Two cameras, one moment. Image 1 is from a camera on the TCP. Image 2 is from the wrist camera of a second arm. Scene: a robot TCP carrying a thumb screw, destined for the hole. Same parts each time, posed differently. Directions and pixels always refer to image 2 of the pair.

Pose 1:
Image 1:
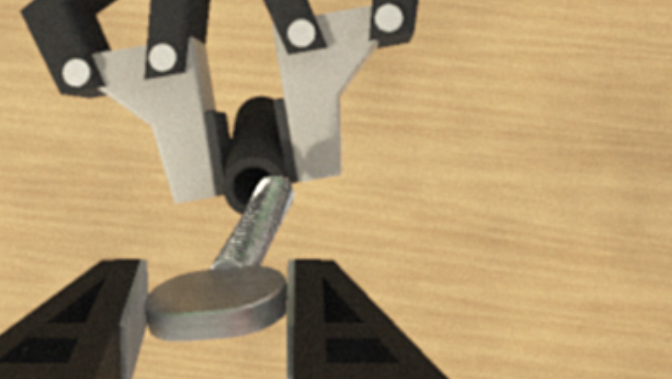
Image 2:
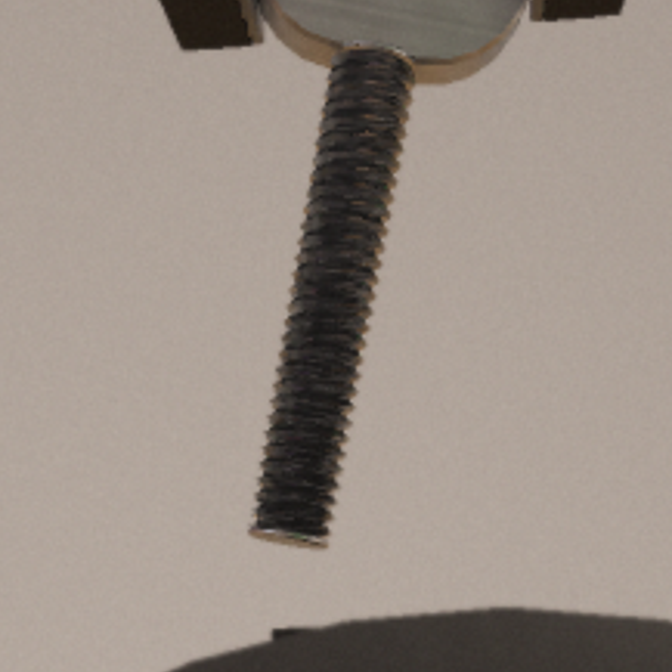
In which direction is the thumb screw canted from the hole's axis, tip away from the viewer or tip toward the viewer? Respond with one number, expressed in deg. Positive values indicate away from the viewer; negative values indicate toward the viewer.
1
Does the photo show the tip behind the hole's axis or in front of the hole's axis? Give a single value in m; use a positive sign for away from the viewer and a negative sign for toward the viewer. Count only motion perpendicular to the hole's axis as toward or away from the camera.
-0.0011

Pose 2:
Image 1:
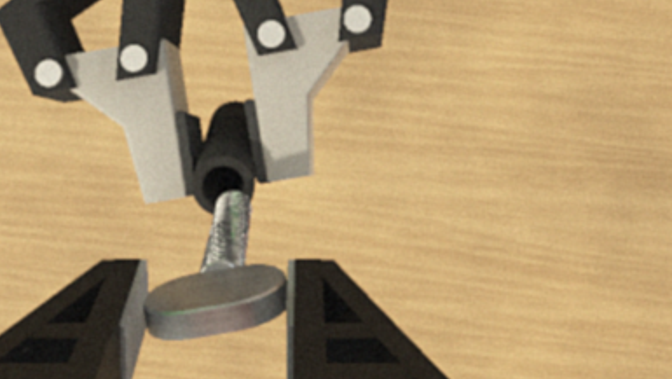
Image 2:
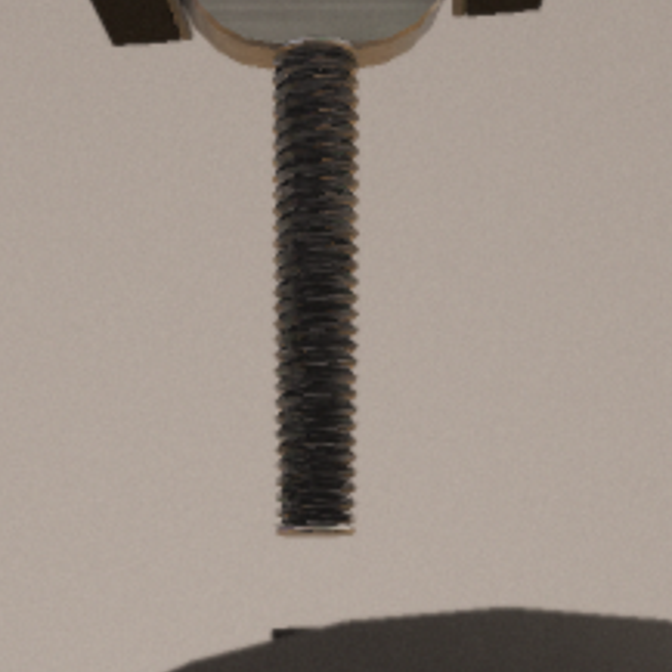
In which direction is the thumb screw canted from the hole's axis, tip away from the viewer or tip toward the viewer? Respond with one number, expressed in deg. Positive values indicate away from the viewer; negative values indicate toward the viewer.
2
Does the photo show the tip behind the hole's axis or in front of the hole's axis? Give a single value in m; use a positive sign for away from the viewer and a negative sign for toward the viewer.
0.0014

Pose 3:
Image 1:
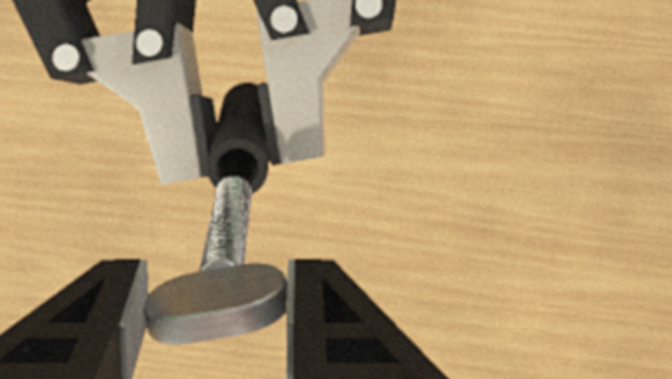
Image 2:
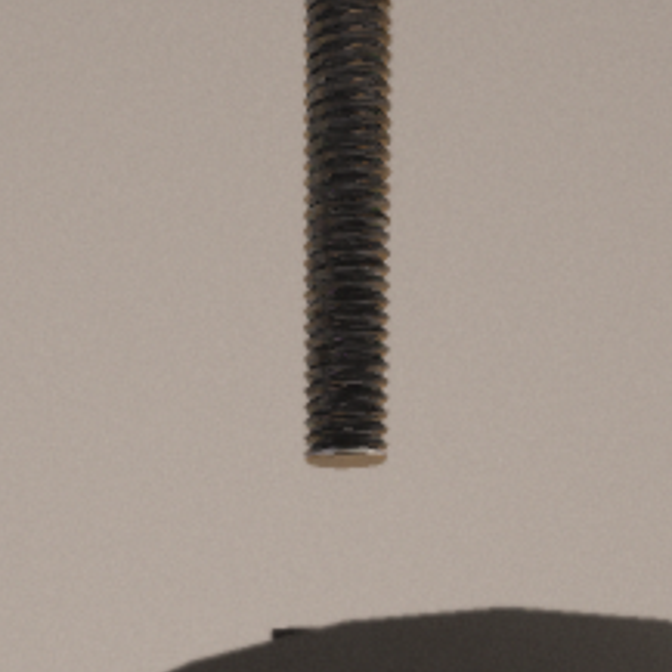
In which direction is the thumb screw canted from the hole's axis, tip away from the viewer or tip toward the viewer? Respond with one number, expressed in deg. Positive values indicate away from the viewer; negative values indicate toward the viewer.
0
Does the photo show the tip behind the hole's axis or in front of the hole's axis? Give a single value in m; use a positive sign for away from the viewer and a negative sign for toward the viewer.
0.0000
